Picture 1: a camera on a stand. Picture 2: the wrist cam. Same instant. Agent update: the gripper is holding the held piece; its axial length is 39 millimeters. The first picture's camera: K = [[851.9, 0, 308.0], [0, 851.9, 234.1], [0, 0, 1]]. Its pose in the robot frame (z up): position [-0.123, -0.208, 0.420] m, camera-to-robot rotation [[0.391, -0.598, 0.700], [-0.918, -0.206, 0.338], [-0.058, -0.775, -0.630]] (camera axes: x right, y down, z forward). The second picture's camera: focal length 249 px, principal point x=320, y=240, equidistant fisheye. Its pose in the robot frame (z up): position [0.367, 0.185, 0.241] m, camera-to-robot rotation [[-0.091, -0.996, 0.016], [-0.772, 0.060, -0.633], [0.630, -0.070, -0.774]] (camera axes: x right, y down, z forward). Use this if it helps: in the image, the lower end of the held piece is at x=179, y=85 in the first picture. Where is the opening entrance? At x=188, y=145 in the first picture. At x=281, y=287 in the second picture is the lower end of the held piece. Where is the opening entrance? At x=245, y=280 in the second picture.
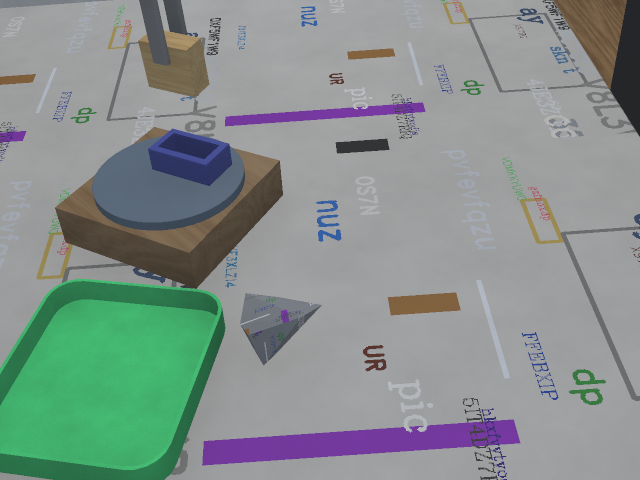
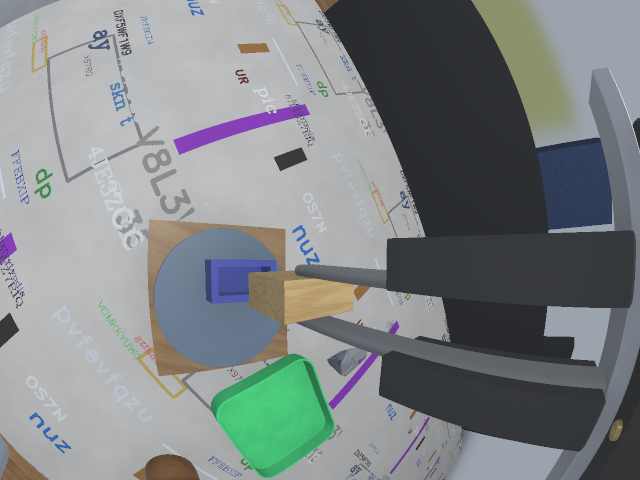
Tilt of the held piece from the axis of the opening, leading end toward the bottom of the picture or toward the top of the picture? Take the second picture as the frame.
Up

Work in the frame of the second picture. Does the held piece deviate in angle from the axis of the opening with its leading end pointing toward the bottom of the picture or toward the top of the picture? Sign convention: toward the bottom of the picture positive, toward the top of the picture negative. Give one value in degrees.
-3
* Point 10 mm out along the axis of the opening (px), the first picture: x=186, y=134
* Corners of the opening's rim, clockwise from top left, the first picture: x=157, y=146, x=173, y=132, x=219, y=145, x=204, y=159
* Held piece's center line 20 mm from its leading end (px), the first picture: x=174, y=62
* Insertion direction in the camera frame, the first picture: [0.06, 0.77, 0.63]
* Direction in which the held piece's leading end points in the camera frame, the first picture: [0.08, 0.75, 0.66]
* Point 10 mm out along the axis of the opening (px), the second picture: x=250, y=281
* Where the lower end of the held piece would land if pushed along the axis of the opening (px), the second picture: x=246, y=280
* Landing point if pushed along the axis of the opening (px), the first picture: x=189, y=146
